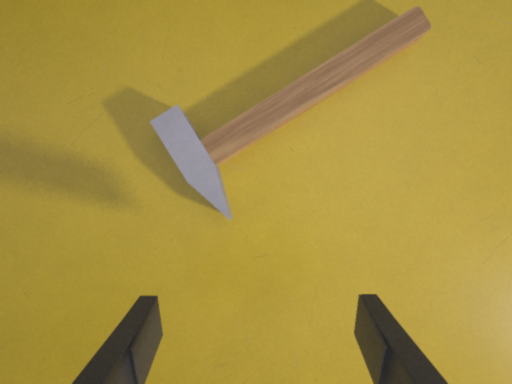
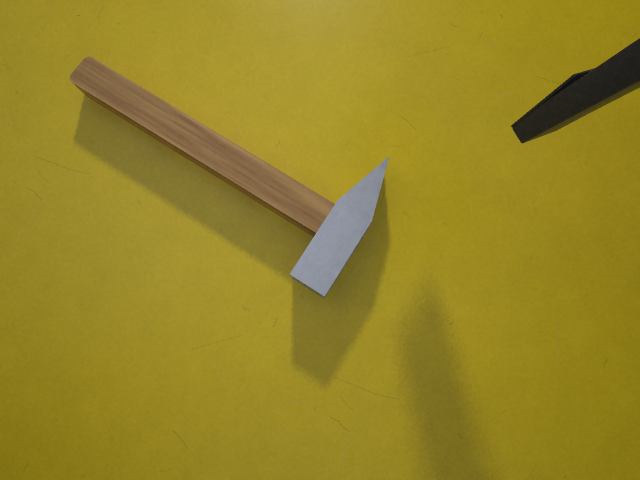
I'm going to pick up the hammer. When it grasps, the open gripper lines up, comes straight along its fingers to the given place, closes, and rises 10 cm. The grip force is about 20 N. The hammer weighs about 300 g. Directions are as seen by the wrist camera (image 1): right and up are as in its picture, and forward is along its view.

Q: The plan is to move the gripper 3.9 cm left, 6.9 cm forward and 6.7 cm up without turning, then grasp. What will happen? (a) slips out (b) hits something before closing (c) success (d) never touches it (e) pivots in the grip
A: c

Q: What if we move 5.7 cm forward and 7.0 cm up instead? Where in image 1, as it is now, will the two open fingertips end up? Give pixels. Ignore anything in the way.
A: (187, 178) and (328, 177)

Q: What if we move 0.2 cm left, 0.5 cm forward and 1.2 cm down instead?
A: (160, 335) and (349, 334)

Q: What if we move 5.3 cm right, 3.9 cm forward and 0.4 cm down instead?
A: (265, 296) and (420, 295)

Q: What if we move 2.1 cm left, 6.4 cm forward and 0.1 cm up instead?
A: (158, 276) and (295, 275)

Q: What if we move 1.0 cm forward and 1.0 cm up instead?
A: (166, 288) and (349, 287)

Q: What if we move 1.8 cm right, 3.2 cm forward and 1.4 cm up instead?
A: (208, 270) and (368, 269)

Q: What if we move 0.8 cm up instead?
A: (160, 299) and (356, 298)
